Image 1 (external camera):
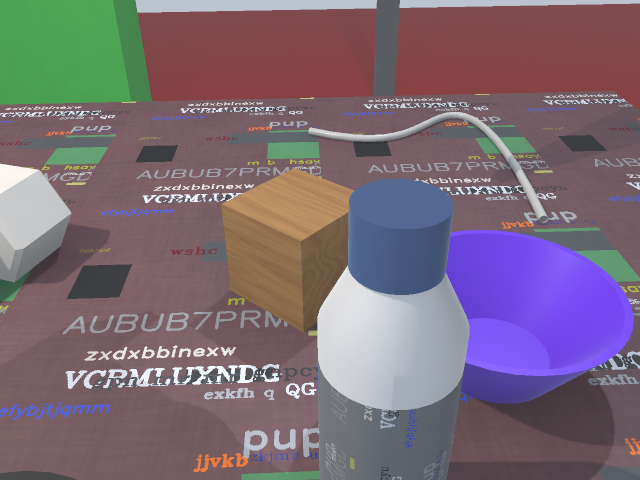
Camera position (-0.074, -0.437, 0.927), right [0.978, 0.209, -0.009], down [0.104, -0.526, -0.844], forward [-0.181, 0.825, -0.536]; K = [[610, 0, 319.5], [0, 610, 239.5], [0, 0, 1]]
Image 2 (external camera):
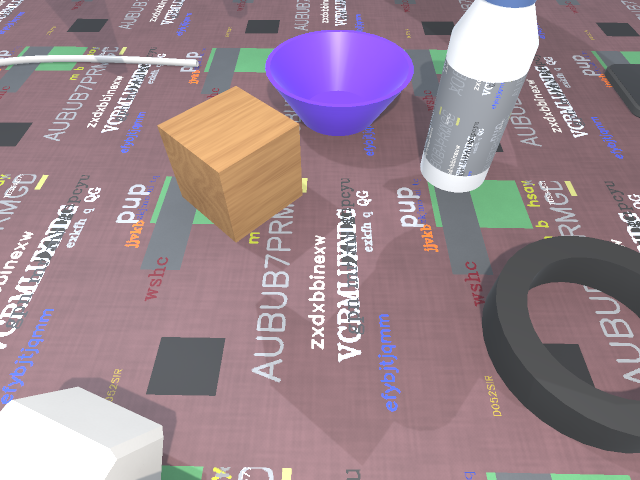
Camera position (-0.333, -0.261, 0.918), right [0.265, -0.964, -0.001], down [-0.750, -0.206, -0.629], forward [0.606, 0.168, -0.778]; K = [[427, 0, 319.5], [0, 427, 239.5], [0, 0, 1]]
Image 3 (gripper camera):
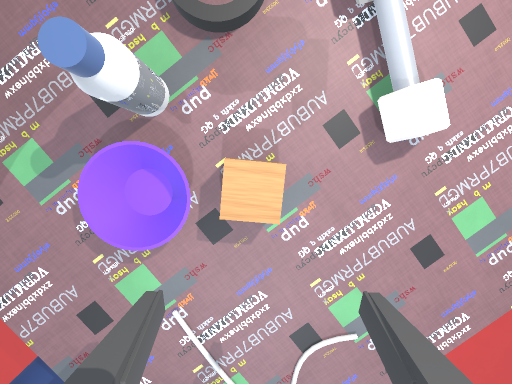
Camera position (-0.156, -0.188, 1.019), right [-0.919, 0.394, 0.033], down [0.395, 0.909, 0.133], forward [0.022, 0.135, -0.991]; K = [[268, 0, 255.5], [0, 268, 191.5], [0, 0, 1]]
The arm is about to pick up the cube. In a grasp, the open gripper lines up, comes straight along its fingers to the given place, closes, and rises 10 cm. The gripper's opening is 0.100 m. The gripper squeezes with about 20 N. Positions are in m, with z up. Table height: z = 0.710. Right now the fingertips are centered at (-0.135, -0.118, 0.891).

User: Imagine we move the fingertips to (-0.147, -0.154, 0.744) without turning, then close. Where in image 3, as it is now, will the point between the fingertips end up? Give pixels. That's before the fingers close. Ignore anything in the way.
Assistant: (252, 189)

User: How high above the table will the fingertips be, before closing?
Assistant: 0.034 m

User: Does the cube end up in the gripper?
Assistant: Yes.
